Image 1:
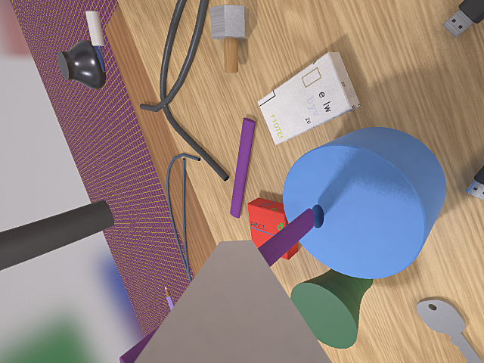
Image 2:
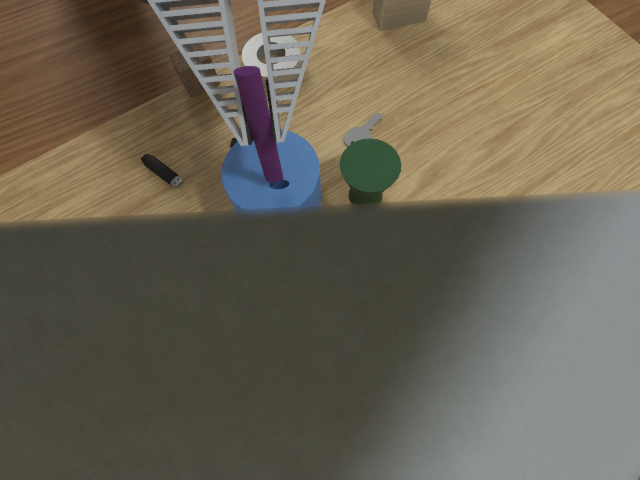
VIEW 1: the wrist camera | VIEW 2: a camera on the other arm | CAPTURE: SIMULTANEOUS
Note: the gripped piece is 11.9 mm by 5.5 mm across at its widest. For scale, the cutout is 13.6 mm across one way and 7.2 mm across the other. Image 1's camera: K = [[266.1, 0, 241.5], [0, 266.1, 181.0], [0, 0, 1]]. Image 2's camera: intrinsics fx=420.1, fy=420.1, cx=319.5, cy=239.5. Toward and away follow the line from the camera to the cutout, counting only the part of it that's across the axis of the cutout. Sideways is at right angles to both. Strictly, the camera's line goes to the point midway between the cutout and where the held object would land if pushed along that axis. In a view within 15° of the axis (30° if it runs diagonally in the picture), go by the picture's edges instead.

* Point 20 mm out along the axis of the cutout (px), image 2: (275, 169)
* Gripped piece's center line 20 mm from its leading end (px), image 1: (287, 238)
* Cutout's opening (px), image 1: (317, 216)
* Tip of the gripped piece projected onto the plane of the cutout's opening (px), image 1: (317, 212)
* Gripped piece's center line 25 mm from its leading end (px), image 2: (268, 156)

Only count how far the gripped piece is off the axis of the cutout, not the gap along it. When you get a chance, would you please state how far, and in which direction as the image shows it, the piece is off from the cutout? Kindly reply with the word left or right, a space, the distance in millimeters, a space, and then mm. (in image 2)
left 2.1 mm

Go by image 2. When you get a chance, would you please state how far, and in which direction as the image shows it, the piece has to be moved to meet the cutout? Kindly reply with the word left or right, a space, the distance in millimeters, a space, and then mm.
right 2.1 mm
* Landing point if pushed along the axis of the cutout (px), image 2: (276, 184)

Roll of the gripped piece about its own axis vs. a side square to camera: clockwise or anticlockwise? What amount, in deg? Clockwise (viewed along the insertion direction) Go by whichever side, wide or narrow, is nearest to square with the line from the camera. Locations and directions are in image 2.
9.3° clockwise
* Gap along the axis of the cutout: 8.1 mm
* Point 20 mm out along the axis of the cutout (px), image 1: (295, 233)

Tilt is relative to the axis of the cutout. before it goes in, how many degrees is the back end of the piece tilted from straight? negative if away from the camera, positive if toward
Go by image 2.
-2.2°

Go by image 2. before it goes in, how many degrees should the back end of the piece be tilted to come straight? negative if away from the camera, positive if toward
+2.2°
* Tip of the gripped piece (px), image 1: (309, 219)
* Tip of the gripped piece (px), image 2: (274, 178)
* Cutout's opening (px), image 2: (279, 184)

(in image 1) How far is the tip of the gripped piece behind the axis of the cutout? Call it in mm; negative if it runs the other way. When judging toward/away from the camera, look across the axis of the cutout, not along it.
-1.7

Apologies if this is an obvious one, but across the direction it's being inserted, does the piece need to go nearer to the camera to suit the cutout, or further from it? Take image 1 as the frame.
further
